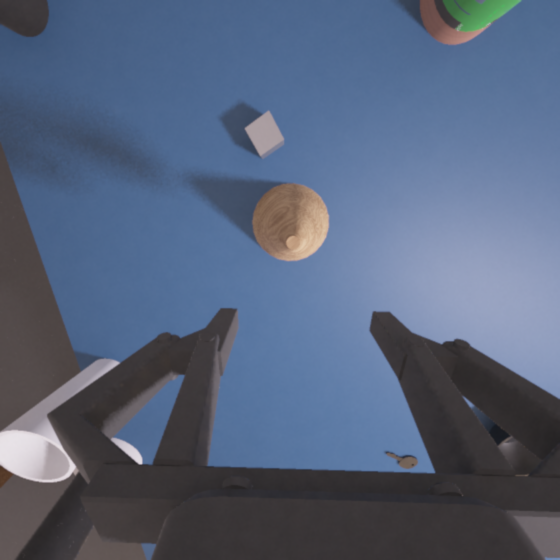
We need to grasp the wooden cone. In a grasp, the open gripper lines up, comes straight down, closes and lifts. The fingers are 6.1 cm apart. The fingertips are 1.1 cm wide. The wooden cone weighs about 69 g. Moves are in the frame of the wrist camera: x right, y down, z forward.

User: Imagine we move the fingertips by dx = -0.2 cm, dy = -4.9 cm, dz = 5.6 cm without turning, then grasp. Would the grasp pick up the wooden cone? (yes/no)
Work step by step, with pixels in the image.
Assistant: Open fingertips: (249, 235) and (336, 236)
Their height above the table: 5.7 cm
Way in: clear.
The fingers overlap it by 2.1 cm from their tips.
Width at the pads: 2.5 cm
Once gripped, the pads press on it about 20° from head-on.
Weight: about 69 g
Center of mass: (291, 228), 0.0 cm horizontally from the middle of where it's gripped
The pads can hold that.
Answer: yes
